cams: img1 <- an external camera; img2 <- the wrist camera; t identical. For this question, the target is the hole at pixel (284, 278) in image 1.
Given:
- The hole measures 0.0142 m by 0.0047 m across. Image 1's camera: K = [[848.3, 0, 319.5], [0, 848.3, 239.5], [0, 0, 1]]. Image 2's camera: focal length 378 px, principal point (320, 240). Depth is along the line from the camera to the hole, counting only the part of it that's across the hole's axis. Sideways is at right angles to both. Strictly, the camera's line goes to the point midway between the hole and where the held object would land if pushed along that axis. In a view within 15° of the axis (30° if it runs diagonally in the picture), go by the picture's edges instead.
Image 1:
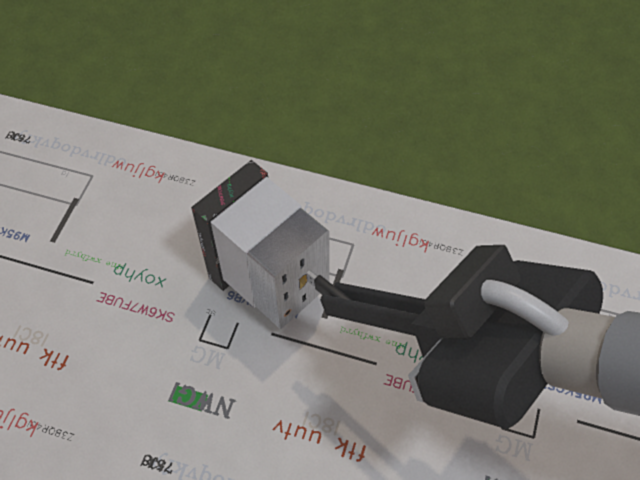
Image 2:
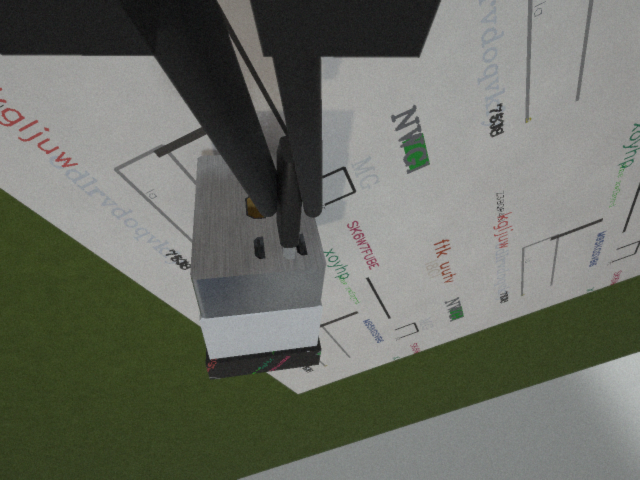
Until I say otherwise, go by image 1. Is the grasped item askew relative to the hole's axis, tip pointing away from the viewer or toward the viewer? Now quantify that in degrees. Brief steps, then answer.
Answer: If it were straight, the grasped item would be seen about 69° from end-on
It's seen about 65° from end-on
Its rear end leans 69 - 65 = 4° toward the viewer, so its tip points away from the viewer
Final answer: away, 4°
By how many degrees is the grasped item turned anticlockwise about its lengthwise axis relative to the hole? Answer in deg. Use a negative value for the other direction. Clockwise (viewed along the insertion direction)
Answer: +1
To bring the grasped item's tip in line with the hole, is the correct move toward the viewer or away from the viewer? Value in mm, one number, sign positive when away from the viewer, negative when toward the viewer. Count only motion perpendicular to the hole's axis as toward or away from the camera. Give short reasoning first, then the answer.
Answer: Image 1: tip at (309, 275), hole at (284, 278)
Image 2: tip at (286, 245), hole at (300, 244)
Let g be the gap along the axis, d the offset away from image 1's camera, and s the offset downward in image 1
s ≈ -14.6 mm
In image 1 it looks 12.4 mm out along the axis: 0.93 g + 0.37 d = 12.4
In image 2 it looks -5.6 mm across the axis (right is positive): -0.52 d + 0.85 s = -5.6
Solving: g = 18.5 mm, d = -13.1 mm
Final answer: +13.1
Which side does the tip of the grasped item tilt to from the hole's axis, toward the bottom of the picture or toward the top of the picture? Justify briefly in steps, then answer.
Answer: Tip at (309, 275)
20 mm back along its center line: (328, 290)
If it were straight, that would be at (328, 291)
The difference has a component of 0.9 px toward the top of the picture
At about 1.33 px/mm, that's 0.9 / 1.33 = 0.7 mm
Its rear end leans asin(0.7 / 20) = 2° that way, so its tip points toward the bottom of the picture
Final answer: down
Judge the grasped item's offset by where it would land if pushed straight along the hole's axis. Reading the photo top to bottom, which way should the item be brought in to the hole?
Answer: Toward the bottom
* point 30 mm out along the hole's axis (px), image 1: (311, 302)
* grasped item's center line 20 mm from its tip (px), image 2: (288, 212)
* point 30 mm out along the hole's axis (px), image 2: (303, 196)
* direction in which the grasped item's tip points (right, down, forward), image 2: [-0.09, 0.63, 0.77]
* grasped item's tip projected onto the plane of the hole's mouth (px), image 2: (285, 274)
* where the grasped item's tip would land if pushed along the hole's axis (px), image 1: (292, 260)
